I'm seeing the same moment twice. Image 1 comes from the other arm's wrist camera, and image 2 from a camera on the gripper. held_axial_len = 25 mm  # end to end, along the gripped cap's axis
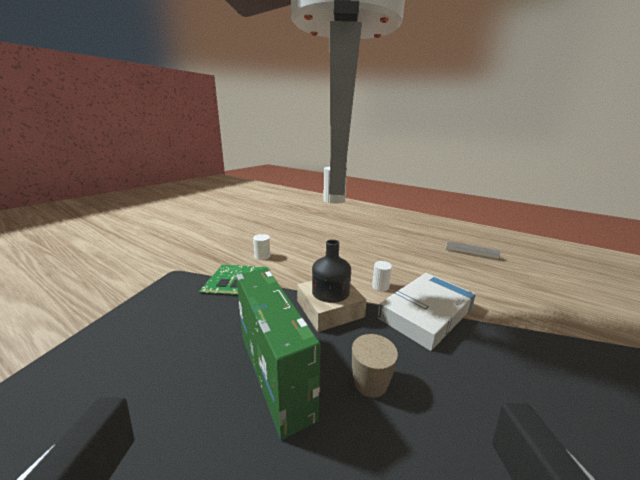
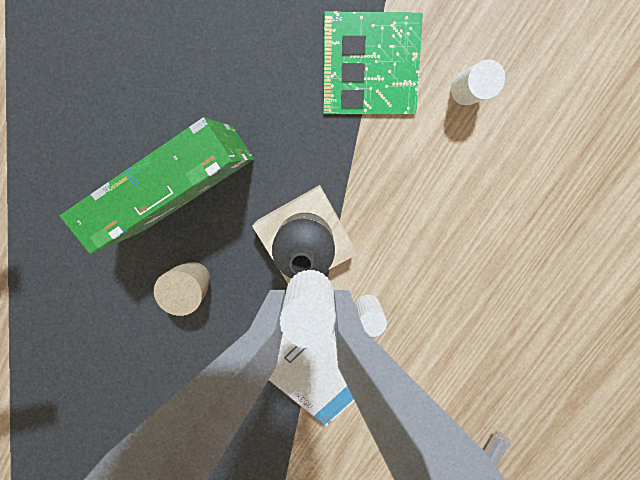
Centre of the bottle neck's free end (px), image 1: (332,241)
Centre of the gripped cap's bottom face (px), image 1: (334,200)
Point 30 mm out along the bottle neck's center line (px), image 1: (334,206)
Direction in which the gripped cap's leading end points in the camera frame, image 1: [-0.02, 0.93, 0.37]
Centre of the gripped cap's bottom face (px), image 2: (310,292)
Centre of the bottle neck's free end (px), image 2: (301,264)
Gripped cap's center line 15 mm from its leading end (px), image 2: (309,308)
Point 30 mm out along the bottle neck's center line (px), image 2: (297,289)
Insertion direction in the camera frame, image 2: [0.00, -0.24, 0.97]
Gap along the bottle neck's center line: 33.1 mm
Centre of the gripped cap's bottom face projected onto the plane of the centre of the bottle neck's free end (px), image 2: (311,264)
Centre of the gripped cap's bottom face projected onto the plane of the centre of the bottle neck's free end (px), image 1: (333,239)

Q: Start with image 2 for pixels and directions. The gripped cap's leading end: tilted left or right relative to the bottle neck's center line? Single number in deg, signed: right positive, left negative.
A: 0

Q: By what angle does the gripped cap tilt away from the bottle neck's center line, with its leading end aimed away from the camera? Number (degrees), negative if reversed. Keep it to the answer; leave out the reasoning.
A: +1

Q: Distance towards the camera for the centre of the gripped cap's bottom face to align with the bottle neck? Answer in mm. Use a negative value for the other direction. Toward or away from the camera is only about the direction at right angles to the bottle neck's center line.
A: -0.6

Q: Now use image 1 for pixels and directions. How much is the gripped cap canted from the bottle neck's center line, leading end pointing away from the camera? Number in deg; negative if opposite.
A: 0

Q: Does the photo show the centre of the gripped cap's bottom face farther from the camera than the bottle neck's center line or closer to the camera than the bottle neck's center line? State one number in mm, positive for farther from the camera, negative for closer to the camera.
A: +4.9

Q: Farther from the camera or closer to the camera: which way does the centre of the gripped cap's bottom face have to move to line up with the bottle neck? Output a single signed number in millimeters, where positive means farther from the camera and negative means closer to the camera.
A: -4.9
